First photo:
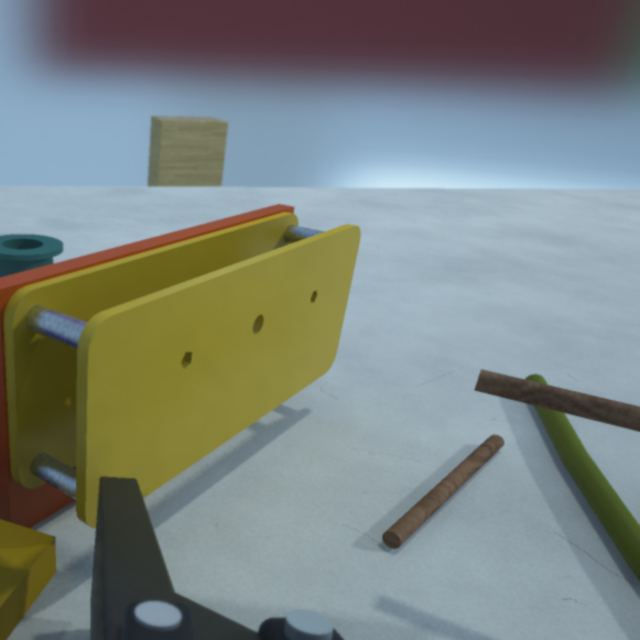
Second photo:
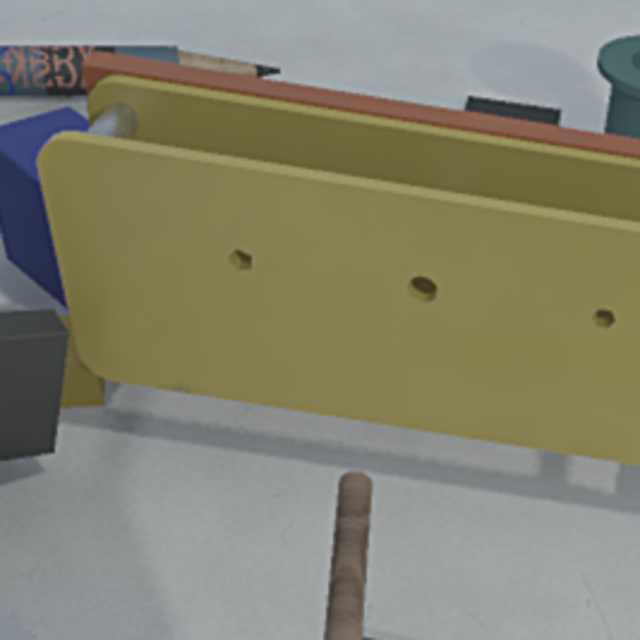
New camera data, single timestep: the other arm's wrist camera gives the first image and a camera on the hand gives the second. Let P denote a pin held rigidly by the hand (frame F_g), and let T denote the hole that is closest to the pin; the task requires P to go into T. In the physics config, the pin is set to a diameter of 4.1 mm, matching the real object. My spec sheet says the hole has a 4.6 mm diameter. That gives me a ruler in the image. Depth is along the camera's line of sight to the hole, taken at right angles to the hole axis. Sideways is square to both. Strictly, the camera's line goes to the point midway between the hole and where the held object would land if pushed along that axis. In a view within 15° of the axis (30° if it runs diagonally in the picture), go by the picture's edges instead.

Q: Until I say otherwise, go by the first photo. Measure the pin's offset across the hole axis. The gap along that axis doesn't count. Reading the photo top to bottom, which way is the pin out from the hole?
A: Toward the top
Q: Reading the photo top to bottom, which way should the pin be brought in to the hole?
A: Toward the bottom
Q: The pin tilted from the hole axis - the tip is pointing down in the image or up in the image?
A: down
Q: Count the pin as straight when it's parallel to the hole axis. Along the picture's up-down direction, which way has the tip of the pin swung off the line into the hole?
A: Downward
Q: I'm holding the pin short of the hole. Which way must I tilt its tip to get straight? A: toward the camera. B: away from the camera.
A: B
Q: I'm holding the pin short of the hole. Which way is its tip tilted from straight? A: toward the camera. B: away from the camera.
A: A
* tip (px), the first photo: (477, 379)
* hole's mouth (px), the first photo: (258, 324)
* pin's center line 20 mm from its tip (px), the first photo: (608, 411)
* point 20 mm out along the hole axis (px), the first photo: (343, 350)
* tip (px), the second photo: (355, 483)
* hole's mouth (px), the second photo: (422, 289)
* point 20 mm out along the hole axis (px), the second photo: (395, 370)
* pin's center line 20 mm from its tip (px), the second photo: (345, 610)
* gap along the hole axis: 45 mm
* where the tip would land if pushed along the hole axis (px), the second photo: (424, 278)
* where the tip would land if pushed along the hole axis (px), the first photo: (260, 315)
